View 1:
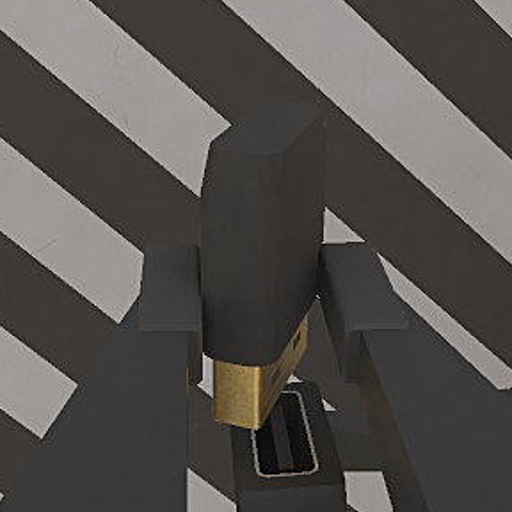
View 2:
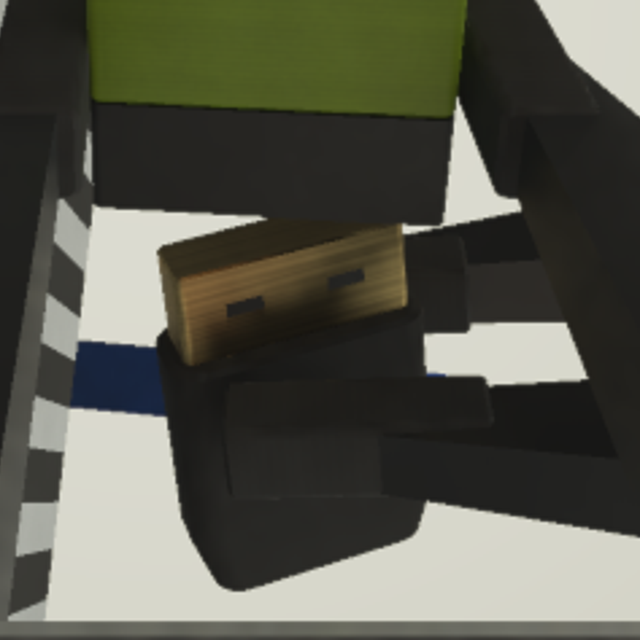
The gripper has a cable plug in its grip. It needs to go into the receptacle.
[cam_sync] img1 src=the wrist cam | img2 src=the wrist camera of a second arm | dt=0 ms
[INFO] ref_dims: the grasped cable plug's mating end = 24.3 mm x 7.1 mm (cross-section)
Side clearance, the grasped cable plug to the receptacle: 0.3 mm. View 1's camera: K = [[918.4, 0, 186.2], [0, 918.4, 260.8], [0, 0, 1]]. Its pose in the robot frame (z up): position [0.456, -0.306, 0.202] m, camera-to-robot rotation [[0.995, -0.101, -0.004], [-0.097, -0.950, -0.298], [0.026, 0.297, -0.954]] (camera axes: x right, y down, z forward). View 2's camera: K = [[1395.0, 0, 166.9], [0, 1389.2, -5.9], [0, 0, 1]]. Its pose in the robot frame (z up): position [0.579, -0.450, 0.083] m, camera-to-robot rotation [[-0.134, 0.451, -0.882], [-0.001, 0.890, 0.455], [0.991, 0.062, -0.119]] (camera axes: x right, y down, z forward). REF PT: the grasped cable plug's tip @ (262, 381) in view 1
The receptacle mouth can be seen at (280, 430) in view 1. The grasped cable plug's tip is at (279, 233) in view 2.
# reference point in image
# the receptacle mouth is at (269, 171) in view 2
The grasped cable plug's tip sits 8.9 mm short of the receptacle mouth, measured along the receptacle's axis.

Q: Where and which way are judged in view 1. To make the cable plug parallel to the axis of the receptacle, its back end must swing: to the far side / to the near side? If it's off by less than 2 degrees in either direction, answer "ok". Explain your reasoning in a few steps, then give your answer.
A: If it were straight, the cable plug would be seen about 64° from end-on
It's seen about 58° from end-on
Its back end leans 64 - 58 = 6° to the near side, so its tip points to the far side
Answer: far side
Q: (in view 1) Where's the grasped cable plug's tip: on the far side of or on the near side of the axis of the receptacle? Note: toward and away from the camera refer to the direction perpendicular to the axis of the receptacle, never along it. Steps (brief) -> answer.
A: View 1: tip at (262, 381), receptacle at (280, 430)
View 2: tip at (279, 233), receptacle at (269, 171)
Let g be the gap along the axis, d the offset away from view 1's camera, and s the offset to the right in view 1
s ≈ -2.1 mm
In view 1 it looks 7.2 mm out along the axis: 0.88 g + 0.48 d = 7.2
In view 2 it looks 1.2 mm across the axis (right is positive): -1.0 d + 0.03 s = 1.2
Solving: g = 8.9 mm, d = -1.3 mm
Answer: near side
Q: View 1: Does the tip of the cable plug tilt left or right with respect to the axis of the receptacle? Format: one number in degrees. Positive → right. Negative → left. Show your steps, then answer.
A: Tip at (262, 381)
30 mm back along its center line: (267, 190)
If it were straight, that would be at (246, 183)
The difference has a component of 20.6 px right
At about 7.41 px/mm, that's 20.6 / 7.41 = 2.8 mm
Its back end leans asin(2.8 / 30) = 5° that way, so its tip points left
Answer: -5
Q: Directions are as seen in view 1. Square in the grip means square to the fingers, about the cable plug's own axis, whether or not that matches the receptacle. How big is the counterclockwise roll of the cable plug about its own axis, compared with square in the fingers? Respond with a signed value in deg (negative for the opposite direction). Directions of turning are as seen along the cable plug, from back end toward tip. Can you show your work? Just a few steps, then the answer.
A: Across its tip, its midline runs from (239, 376) to (285, 386)
Square in the fingers, that would run from (238, 381) to (286, 381)
So it's rolled about 22° clockwise
Answer: -22
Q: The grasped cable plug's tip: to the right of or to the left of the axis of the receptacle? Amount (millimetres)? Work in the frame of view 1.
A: left, 2.1 mm
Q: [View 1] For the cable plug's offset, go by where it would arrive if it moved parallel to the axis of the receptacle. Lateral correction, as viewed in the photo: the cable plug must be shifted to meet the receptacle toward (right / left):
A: Right
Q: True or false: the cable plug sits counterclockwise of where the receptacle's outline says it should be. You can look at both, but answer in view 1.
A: False.
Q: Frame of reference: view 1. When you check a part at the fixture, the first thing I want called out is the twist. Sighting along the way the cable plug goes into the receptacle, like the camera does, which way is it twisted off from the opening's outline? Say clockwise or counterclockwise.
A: clockwise
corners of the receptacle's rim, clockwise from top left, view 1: (249, 395), (297, 391), (316, 471), (260, 476)
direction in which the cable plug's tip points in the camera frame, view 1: [0.01, 0.91, 0.42]
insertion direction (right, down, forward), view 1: [0.10, 0.95, 0.30]
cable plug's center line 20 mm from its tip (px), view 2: (296, 396)
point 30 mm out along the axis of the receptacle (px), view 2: (261, 405)
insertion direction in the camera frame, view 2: [0.00, -0.89, -0.45]
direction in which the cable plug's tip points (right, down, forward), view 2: [-0.12, -0.93, -0.36]
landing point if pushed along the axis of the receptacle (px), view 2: (282, 159)
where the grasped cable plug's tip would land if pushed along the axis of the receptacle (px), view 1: (266, 435)
